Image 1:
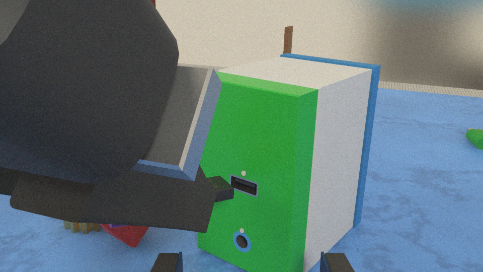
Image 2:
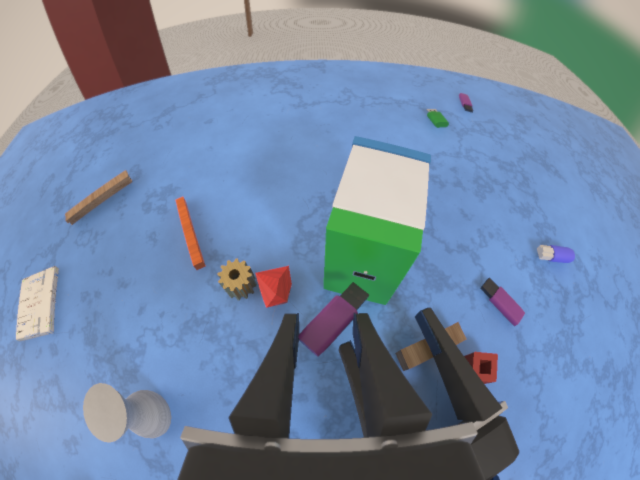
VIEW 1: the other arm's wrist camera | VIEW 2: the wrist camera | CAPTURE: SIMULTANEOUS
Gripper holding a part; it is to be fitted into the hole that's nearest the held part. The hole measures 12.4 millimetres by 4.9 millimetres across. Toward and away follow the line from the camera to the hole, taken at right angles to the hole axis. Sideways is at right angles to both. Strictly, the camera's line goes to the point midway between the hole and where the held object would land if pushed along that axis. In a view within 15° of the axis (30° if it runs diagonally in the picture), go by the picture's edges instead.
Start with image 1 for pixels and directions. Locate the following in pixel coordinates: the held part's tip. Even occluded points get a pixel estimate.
(226, 186)
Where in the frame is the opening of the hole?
(243, 185)
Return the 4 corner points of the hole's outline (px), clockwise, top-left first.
(231, 175), (256, 184), (256, 195), (230, 186)
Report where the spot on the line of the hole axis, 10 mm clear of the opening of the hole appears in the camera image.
(227, 194)
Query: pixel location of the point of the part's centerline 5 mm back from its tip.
(214, 189)
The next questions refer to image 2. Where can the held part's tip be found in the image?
(360, 289)
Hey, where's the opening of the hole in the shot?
(364, 275)
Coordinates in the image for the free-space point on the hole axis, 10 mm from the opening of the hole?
(360, 291)
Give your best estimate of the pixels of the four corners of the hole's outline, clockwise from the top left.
(354, 271), (375, 276), (373, 280), (353, 274)
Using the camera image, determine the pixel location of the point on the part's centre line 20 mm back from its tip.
(337, 315)
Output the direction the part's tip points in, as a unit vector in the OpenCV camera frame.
[0.67, -0.63, 0.39]
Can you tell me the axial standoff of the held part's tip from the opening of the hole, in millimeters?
10
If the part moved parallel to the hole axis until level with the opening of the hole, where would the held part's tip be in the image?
(364, 273)
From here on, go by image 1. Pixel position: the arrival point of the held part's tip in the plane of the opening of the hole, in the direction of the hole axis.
(243, 177)
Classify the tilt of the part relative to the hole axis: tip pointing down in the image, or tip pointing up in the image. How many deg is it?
16° down
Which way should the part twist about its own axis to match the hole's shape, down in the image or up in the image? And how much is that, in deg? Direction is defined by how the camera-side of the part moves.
0°
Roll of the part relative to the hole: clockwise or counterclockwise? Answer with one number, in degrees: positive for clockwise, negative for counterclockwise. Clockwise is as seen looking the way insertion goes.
0
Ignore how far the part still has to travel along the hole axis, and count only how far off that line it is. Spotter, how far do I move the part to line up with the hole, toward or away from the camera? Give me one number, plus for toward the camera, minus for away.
-2 mm
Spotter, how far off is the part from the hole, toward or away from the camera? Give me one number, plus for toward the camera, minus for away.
+2 mm
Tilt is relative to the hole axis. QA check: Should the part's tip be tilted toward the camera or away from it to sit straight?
The tip should be tilted 20° away from the camera.
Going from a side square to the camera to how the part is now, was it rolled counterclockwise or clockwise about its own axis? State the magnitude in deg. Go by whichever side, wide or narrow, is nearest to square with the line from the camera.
28° clockwise
